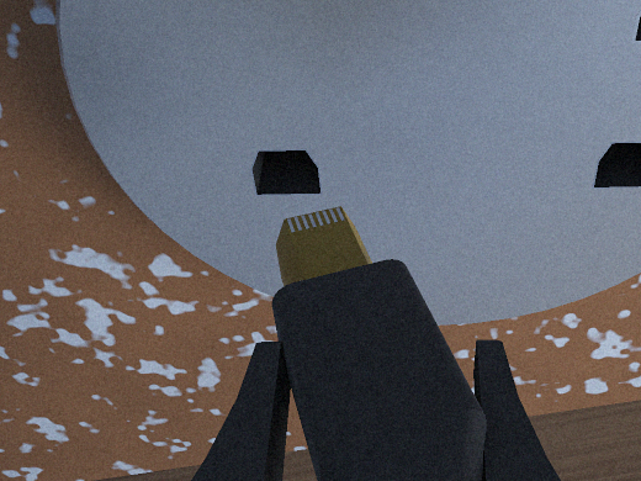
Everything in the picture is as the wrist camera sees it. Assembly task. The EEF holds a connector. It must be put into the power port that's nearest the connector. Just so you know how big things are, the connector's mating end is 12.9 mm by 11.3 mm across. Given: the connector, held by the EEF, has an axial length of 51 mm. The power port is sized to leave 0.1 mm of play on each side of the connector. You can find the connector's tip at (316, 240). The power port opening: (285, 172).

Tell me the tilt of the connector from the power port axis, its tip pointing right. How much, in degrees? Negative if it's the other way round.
-16
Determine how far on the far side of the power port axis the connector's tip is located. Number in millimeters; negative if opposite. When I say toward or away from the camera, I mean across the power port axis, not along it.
-15.7
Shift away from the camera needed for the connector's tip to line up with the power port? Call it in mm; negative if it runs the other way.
+15.7
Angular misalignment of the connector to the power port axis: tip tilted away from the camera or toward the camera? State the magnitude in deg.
Away, 12 degrees
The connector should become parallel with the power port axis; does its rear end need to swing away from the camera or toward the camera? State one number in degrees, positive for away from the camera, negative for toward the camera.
+12
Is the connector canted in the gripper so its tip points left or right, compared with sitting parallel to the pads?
Left
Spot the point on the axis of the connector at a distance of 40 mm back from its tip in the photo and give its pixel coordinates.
(393, 435)
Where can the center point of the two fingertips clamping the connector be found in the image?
(380, 355)
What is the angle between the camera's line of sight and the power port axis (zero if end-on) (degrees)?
42 degrees
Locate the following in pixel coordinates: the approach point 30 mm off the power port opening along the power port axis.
(268, 288)
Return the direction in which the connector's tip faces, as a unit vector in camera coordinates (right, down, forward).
[-0.31, -0.53, 0.79]
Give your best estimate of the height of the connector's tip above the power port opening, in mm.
32.2 mm
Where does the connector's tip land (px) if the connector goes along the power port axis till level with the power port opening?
(328, 115)
